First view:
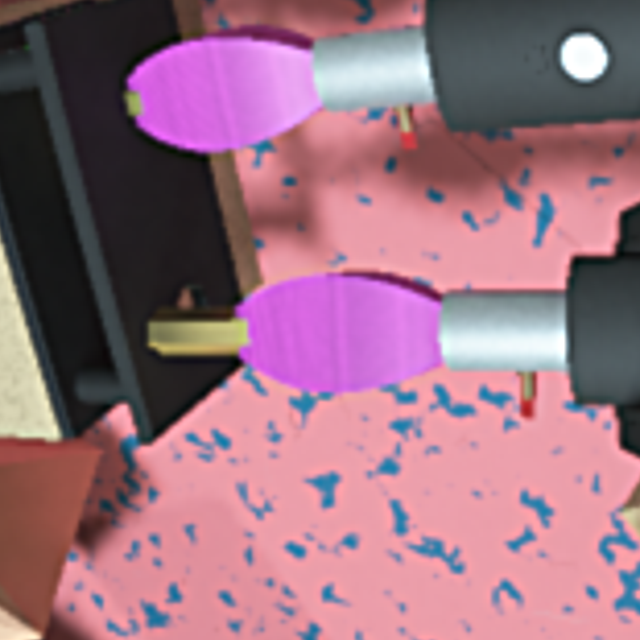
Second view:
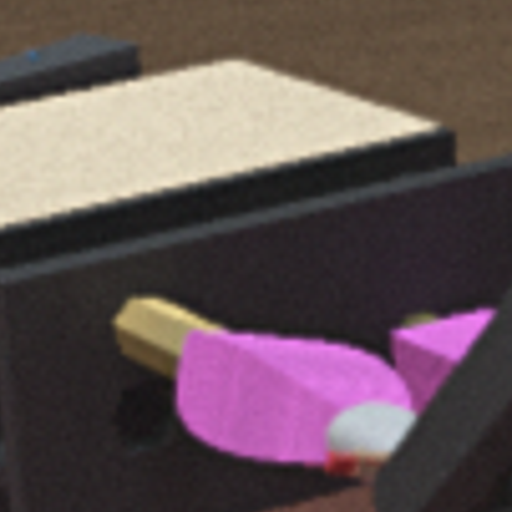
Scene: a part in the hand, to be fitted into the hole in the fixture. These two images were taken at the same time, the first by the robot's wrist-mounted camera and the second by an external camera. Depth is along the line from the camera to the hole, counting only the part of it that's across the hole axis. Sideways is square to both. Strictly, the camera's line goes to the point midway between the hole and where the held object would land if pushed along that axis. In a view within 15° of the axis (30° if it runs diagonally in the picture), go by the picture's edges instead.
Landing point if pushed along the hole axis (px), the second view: [139, 325]

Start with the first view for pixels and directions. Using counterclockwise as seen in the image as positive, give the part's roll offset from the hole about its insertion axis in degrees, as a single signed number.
-18
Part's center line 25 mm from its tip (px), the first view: [337, 330]
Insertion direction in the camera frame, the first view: [-0.87, 0.00, 0.49]
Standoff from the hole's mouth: 0 mm
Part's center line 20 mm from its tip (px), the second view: [254, 381]
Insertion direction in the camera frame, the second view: [-0.46, -0.11, 0.88]
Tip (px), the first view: [159, 330]
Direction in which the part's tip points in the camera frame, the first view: [-0.87, 0.00, 0.49]
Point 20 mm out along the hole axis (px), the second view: [258, 477]
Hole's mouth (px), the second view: [144, 416]
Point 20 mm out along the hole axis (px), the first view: [330, 305]
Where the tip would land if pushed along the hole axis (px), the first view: [158, 330]

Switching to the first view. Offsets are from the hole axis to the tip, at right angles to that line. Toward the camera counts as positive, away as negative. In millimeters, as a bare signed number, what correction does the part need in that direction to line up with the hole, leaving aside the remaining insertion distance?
-7
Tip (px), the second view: [140, 325]
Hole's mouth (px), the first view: [193, 307]

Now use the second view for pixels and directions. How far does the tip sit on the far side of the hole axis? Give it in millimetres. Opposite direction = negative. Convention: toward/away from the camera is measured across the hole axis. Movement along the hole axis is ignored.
-4
